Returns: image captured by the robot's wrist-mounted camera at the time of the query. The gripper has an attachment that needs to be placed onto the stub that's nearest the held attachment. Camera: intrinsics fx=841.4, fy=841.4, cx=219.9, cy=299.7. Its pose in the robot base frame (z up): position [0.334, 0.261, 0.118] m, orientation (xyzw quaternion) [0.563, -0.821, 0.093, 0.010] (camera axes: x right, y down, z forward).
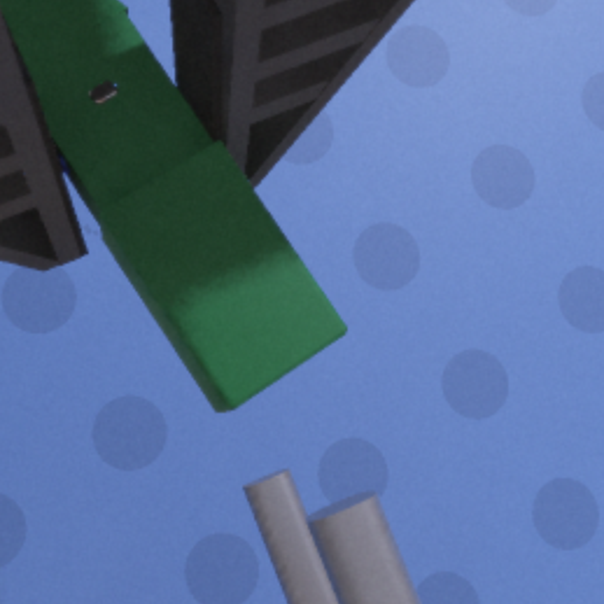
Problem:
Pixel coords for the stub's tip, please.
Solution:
(340, 505)
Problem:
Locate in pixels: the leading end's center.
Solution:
(280, 375)
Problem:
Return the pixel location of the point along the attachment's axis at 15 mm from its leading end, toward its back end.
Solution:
(161, 195)
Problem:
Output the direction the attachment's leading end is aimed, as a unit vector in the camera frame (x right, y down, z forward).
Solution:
[0.55, 0.83, -0.07]
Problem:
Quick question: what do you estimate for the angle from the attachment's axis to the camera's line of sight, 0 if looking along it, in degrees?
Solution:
88 deg
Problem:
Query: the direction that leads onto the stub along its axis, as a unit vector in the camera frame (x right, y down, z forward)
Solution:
[0.37, 0.93, -0.09]
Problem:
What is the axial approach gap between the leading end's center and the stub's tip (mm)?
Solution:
10.2 mm
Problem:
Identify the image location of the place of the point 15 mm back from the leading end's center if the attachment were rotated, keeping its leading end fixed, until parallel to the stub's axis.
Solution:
(201, 175)
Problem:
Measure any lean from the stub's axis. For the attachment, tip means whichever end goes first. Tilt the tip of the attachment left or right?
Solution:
Left
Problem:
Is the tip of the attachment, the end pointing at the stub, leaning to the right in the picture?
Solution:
Yes
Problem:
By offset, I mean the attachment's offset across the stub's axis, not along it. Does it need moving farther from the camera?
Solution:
Yes.
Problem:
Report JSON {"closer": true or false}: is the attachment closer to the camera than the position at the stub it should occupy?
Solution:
{"closer": true}
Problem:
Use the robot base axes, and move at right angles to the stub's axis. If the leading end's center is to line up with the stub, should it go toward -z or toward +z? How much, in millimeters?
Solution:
-z, 2.8 mm
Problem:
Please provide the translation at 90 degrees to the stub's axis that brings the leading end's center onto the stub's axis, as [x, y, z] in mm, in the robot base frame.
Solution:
[0.0, -1.1, -2.8]
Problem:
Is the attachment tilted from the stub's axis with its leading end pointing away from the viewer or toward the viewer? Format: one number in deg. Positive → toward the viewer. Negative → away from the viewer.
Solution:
-1
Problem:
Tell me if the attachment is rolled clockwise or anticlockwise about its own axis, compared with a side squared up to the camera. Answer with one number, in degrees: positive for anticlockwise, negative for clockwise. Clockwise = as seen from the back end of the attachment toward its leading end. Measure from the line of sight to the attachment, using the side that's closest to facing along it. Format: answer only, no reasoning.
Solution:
+11
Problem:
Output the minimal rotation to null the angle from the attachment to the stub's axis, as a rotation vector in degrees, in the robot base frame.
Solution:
[0, -1, -12]
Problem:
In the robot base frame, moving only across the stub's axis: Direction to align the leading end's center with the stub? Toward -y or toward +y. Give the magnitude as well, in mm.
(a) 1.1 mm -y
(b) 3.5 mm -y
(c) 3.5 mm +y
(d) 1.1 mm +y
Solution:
a
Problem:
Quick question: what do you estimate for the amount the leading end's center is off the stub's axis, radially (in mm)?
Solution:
3.0 mm
